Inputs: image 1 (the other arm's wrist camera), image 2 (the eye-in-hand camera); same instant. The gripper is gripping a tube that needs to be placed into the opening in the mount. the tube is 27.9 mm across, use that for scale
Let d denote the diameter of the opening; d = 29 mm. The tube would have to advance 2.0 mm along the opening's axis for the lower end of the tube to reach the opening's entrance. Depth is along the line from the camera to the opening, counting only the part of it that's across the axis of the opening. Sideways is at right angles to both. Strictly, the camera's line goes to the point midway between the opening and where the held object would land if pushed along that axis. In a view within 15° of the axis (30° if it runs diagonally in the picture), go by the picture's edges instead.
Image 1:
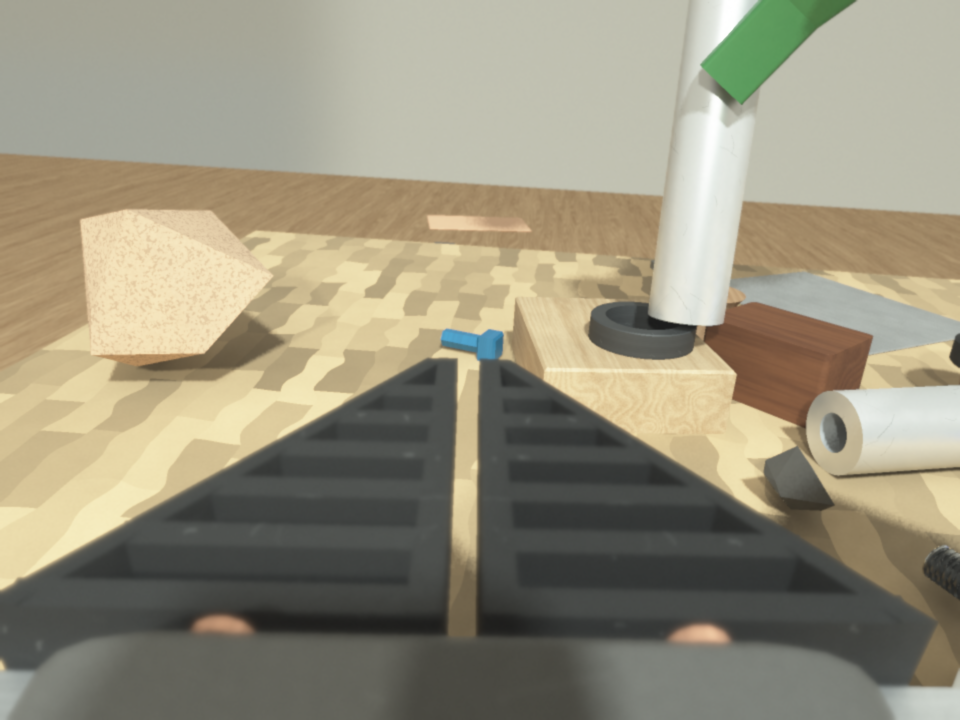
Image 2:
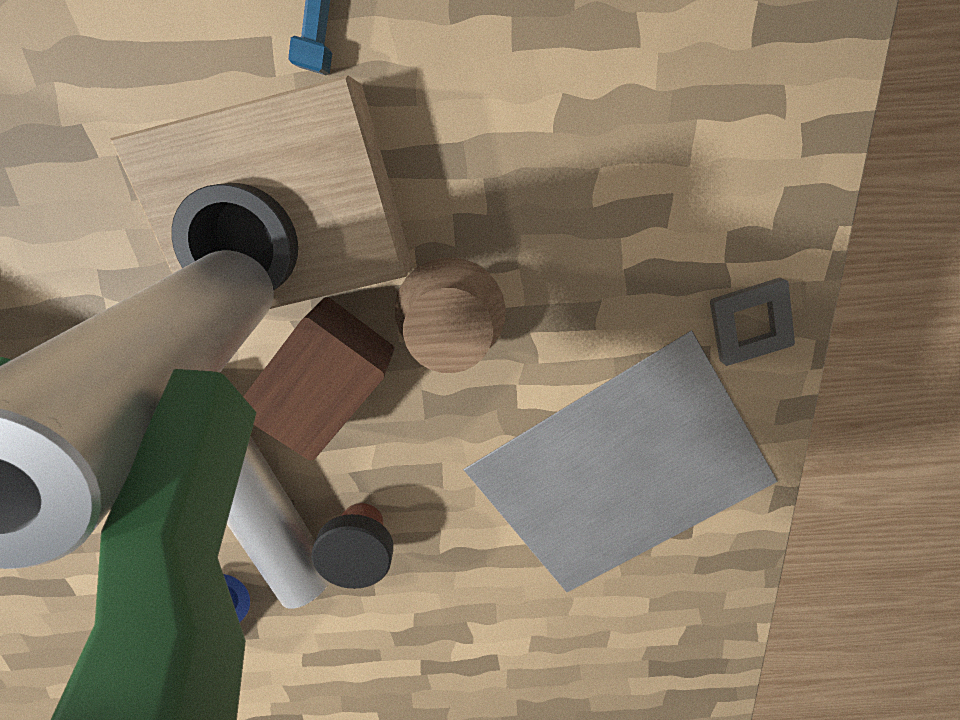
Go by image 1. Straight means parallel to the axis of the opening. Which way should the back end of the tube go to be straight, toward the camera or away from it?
Toward the camera, by 7°.
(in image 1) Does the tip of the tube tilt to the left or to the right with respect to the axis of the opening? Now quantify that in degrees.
1° right
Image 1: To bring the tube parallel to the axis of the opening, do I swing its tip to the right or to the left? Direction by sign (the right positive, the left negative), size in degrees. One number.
-1
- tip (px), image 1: (685, 317)
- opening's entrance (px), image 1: (643, 317)
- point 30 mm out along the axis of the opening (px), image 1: (654, 240)
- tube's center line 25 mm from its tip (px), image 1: (694, 251)
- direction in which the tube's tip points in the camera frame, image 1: [-0.07, 0.97, 0.25]
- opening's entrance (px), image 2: (230, 245)
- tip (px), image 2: (232, 290)
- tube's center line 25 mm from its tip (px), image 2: (208, 309)
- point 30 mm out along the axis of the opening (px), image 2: (187, 262)
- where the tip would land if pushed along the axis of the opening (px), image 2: (234, 288)
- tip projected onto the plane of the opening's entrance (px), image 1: (684, 322)
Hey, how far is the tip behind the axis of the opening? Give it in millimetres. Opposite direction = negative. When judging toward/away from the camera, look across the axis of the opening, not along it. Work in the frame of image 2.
7.5
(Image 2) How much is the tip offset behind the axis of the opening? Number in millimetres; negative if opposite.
7.5
